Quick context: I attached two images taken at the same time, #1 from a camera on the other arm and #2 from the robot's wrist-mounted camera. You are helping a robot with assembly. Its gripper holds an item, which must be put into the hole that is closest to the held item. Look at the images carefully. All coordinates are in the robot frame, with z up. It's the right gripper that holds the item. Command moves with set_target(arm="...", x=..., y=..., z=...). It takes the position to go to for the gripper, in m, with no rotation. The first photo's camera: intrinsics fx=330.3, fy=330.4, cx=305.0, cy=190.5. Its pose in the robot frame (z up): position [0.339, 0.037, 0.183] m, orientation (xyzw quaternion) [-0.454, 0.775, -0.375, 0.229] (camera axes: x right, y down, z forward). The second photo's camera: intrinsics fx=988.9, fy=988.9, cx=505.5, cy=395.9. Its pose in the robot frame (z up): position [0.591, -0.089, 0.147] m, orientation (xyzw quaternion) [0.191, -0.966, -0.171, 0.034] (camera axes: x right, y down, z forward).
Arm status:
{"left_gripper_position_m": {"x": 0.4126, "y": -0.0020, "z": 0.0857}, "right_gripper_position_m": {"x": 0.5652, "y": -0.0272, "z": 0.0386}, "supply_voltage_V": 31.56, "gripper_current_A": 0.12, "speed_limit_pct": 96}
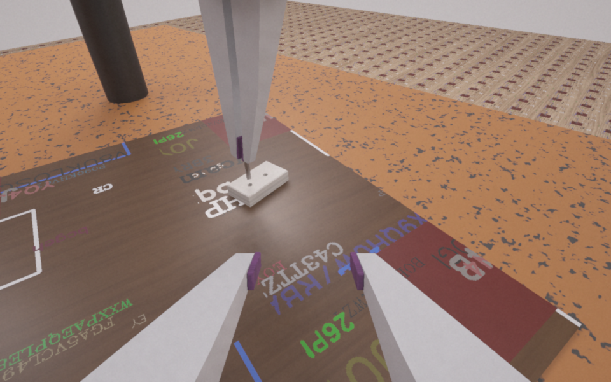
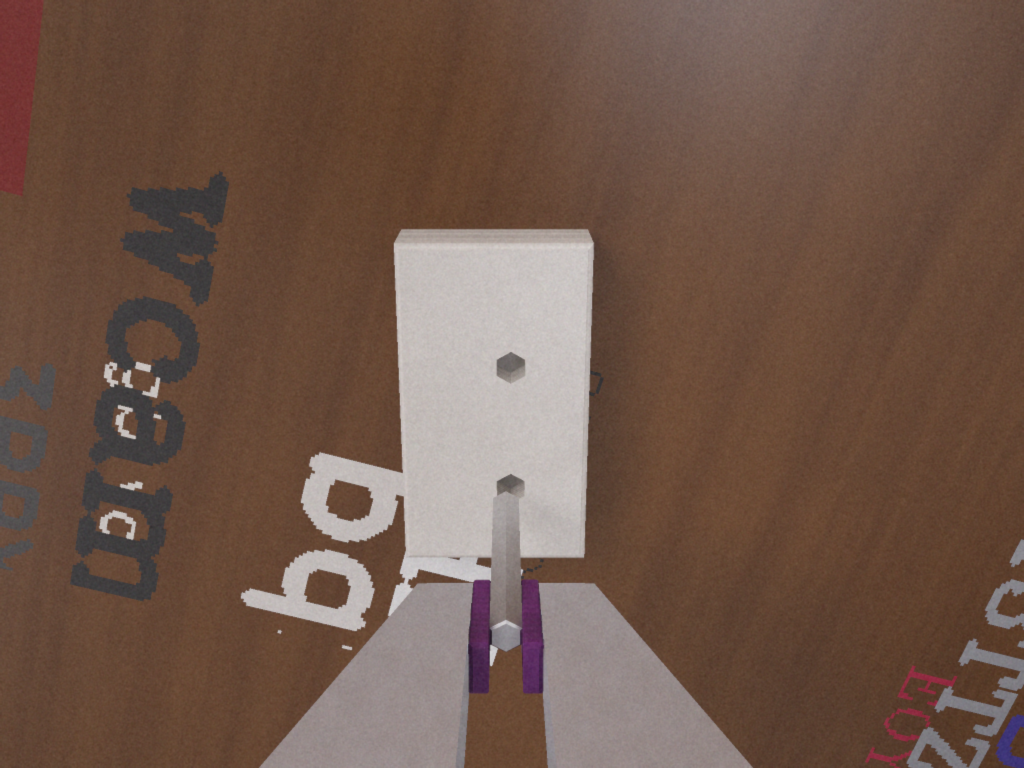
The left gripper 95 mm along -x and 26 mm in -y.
set_target(arm="left", x=0.3176, y=-0.0280, z=0.0857)
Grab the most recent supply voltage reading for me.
31.56 V
